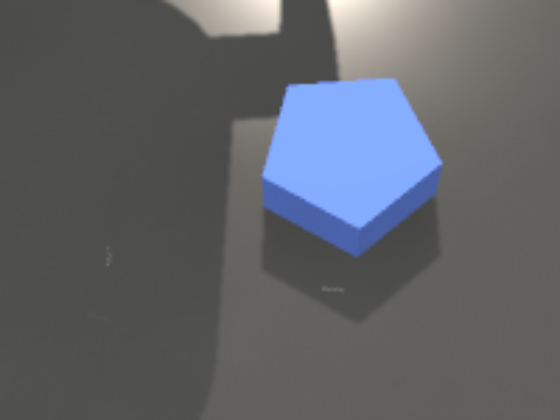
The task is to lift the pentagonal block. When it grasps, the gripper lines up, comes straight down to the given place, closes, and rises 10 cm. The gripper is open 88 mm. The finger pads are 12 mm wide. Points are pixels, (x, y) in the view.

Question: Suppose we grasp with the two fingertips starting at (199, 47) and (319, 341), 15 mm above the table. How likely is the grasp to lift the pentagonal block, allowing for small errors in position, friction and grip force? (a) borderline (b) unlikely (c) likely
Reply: b
